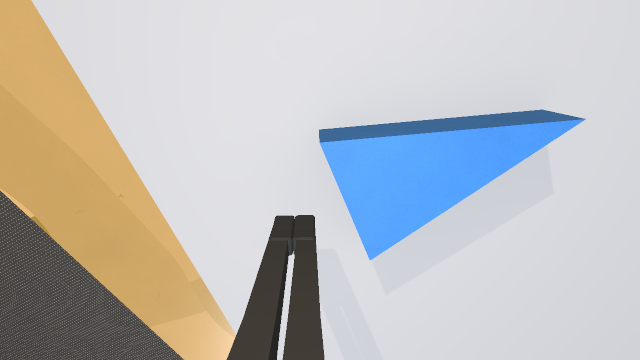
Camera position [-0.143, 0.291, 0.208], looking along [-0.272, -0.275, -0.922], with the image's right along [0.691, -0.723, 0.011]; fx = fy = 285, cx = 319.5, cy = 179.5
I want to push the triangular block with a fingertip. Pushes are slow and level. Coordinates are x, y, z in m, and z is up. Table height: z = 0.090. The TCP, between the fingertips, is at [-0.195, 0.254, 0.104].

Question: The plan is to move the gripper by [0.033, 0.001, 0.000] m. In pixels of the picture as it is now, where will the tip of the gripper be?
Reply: [351, 168]

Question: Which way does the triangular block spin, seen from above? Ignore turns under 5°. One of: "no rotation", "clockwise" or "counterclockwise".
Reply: clockwise

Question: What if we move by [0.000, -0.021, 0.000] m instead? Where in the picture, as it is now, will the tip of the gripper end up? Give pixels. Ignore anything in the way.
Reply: [331, 251]

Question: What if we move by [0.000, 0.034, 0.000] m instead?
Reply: [230, 171]

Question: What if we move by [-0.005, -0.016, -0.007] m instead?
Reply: [315, 242]

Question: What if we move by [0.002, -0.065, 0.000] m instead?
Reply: [399, 300]
